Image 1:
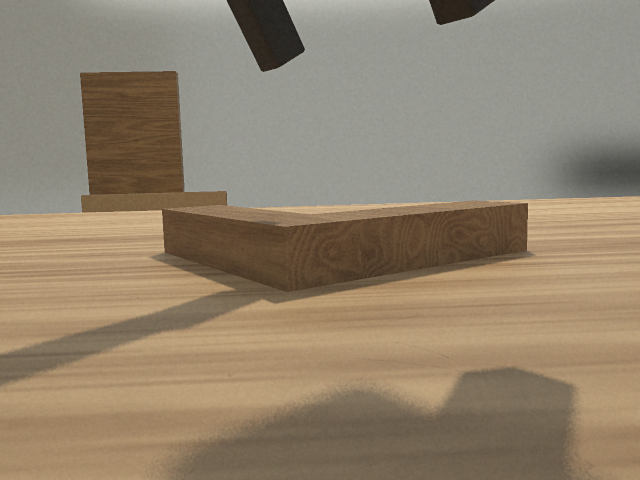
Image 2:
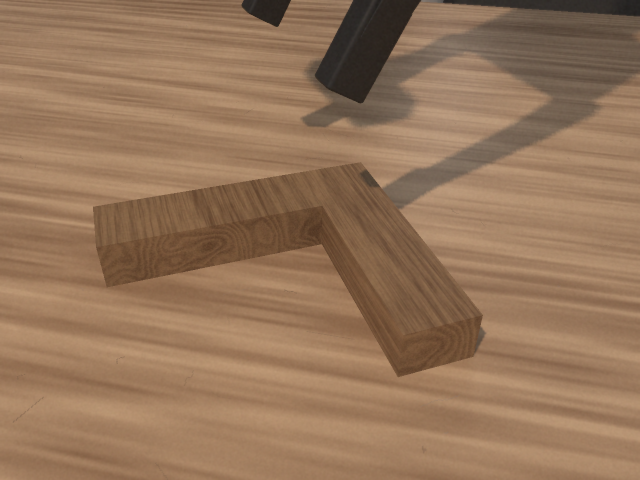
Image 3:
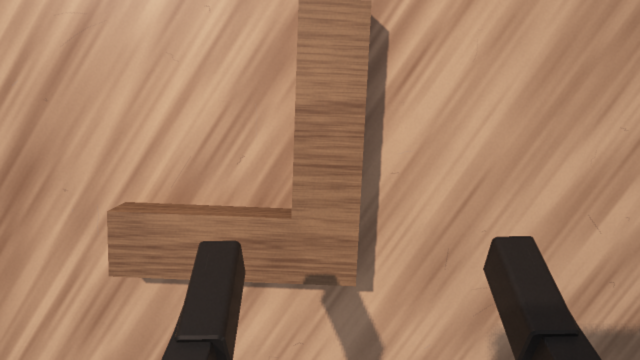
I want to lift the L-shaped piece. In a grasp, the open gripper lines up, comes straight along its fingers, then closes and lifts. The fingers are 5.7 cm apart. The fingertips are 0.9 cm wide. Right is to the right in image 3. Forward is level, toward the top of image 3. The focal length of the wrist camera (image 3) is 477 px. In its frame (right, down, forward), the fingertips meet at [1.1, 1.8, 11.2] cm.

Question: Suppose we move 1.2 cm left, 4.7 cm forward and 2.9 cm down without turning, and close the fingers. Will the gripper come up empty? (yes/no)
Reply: yes

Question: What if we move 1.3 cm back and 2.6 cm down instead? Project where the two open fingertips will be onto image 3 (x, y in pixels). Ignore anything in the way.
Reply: [258, 272] and [453, 269]

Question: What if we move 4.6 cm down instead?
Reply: [265, 213] and [438, 210]

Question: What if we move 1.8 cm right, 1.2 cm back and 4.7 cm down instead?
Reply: [320, 248] and [490, 245]

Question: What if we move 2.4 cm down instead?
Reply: [257, 230] and [457, 227]

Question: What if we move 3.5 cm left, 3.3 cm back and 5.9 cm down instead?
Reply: [174, 291] and [329, 289]

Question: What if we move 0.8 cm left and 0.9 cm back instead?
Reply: [209, 291] and [449, 288]
